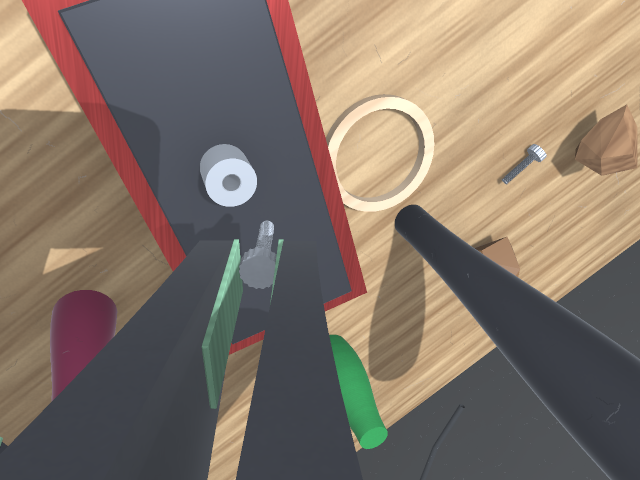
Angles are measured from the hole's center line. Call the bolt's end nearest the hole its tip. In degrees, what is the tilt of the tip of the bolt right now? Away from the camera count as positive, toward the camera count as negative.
+8°
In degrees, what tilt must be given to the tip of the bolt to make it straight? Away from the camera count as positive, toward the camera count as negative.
-8°
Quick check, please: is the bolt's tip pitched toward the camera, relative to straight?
No
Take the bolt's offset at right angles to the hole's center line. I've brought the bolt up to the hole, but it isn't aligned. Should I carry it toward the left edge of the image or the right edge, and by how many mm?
The left edge, 2.8 mm
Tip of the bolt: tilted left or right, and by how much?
Right by 17°
